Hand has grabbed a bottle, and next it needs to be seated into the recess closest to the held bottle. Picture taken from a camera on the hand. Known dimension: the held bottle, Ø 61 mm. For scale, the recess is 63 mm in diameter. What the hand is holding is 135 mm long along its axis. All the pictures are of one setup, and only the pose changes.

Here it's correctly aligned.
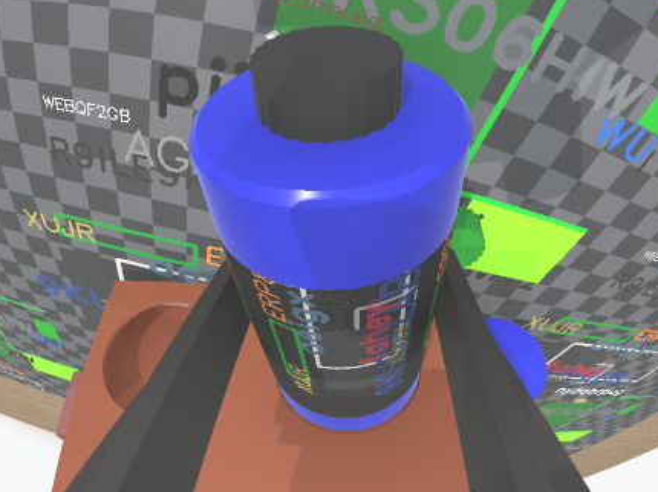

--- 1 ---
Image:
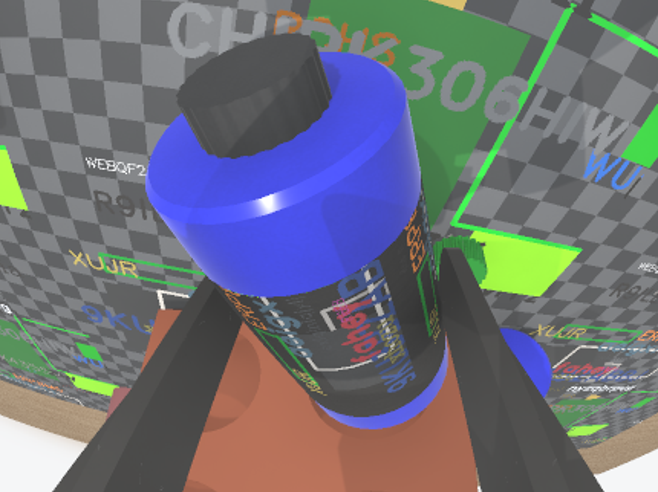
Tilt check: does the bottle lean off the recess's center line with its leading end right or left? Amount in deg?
Right, 9°
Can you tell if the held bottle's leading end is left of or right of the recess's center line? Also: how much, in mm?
Right, 3.7 mm
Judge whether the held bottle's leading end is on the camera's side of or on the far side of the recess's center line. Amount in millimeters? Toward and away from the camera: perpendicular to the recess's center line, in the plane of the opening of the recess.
Camera's side, 5.8 mm
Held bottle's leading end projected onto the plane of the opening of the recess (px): (379, 388)

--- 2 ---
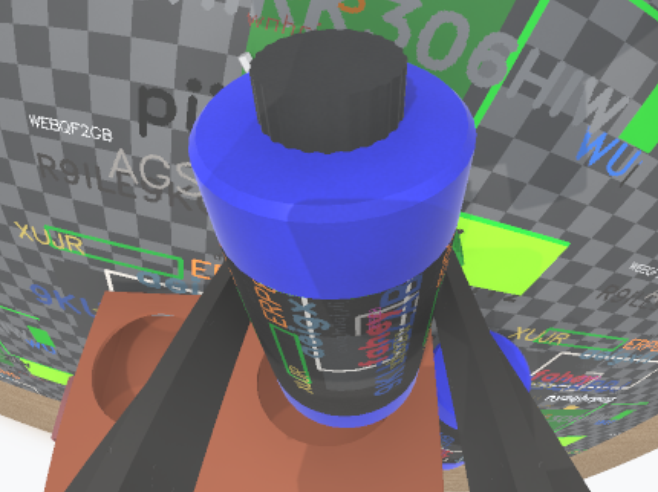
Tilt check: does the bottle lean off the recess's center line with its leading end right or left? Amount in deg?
0°
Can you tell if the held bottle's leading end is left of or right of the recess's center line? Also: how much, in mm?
Right, 9.3 mm
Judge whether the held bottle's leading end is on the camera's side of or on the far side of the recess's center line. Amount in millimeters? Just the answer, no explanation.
Far side, 3.9 mm
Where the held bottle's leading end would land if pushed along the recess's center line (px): (347, 366)

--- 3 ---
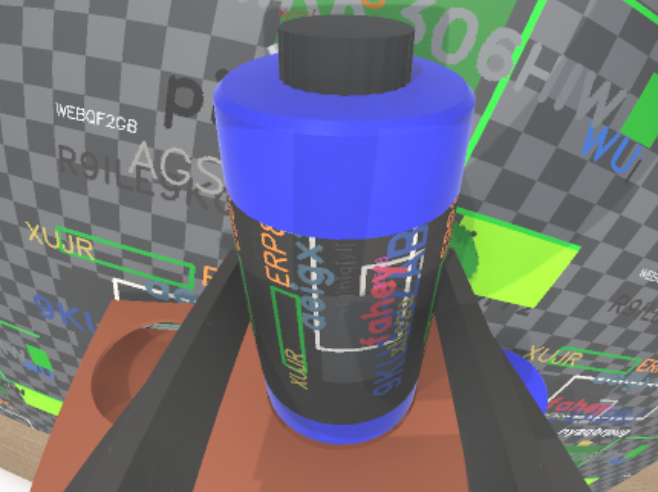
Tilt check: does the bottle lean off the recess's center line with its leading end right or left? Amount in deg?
Left, 3°
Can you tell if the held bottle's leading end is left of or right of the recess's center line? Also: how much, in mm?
0.0 mm
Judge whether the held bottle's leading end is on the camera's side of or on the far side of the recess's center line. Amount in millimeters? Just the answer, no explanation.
Camera's side, 0.3 mm
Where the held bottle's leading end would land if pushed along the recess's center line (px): (341, 382)

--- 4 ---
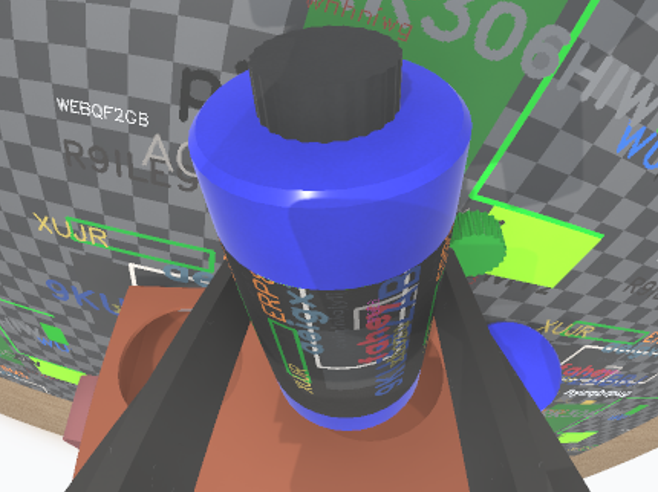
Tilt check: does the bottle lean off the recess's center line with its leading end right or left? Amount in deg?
0°
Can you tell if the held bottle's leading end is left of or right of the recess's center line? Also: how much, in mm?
Left, 9.1 mm
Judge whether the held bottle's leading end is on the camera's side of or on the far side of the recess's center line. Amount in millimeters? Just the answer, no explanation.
Far side, 2.9 mm
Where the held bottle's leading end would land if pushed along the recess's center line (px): (348, 365)

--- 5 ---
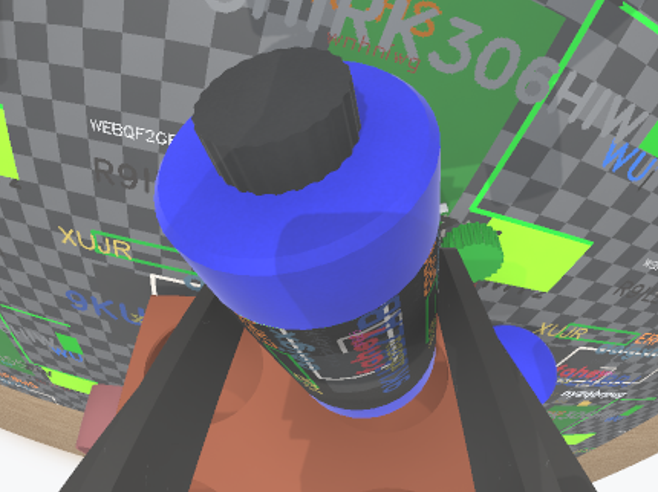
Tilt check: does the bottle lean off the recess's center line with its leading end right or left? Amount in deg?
Right, 7°
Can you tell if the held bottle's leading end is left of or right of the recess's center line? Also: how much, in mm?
Left, 7.7 mm
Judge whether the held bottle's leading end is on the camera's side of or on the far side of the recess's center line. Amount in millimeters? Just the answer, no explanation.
Far side, 1.1 mm
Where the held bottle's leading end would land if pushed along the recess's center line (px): (365, 367)

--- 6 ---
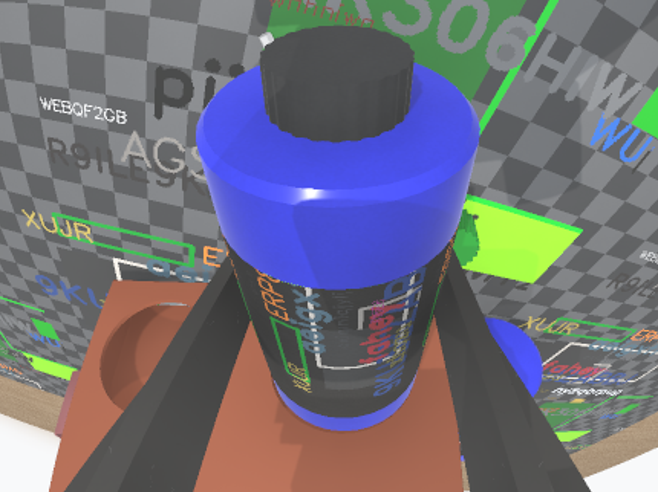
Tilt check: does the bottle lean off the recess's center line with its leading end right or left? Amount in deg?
Left, 2°
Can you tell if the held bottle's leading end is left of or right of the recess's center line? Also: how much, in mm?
Right, 0.6 mm
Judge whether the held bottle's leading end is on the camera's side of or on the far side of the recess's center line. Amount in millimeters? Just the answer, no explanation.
Camera's side, 0.7 mm
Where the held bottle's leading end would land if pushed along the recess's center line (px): (344, 365)
